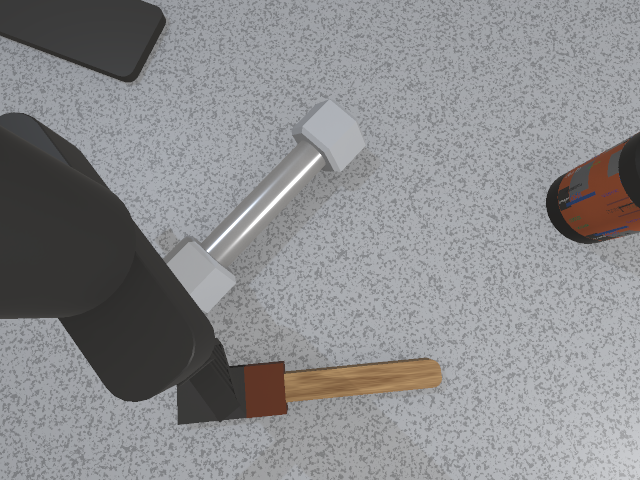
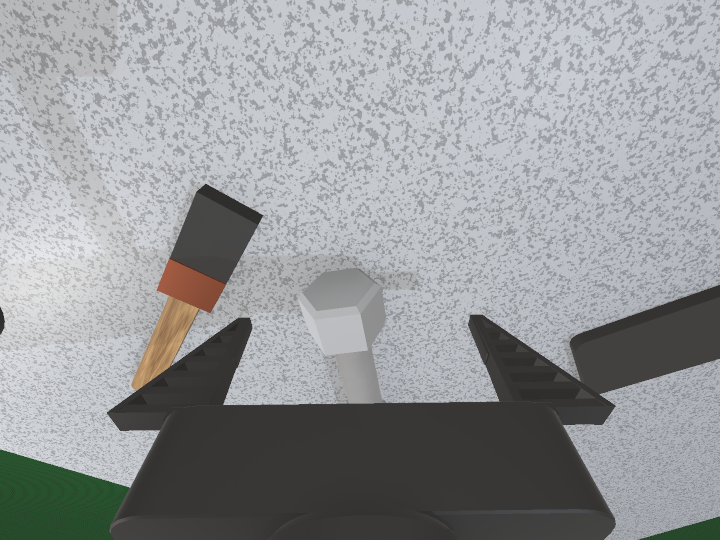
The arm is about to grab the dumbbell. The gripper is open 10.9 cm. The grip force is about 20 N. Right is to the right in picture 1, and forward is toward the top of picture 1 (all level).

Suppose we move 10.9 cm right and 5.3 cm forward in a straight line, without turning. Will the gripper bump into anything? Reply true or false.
false
